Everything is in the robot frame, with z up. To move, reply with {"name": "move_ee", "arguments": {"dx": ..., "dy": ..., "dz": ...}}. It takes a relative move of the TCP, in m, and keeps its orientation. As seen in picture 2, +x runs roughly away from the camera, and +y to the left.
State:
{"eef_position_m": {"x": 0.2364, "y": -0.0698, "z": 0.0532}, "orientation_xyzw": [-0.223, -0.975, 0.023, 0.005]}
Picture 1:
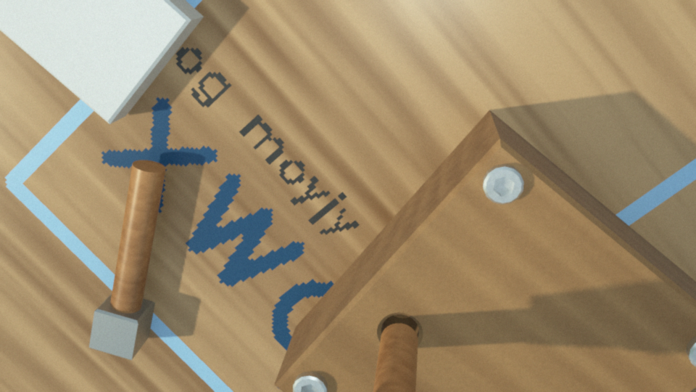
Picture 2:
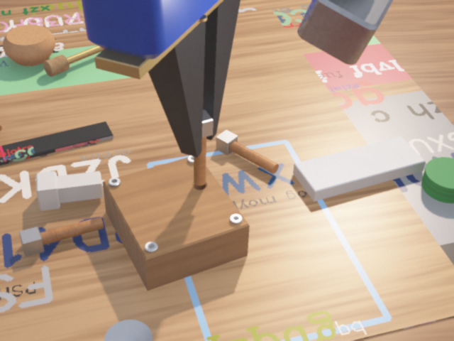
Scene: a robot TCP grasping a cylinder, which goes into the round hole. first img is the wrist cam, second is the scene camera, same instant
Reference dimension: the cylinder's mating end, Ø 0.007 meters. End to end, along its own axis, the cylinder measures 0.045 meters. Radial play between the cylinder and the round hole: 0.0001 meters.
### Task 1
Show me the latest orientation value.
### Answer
[-0.223, -0.975, 0.023, 0.005]
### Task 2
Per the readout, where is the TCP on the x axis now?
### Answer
0.2364
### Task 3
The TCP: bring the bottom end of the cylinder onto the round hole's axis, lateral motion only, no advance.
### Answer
{"name": "move_ee", "arguments": {"dx": 0.0000, "dy": 0.0001, "dz": 0.0000}}
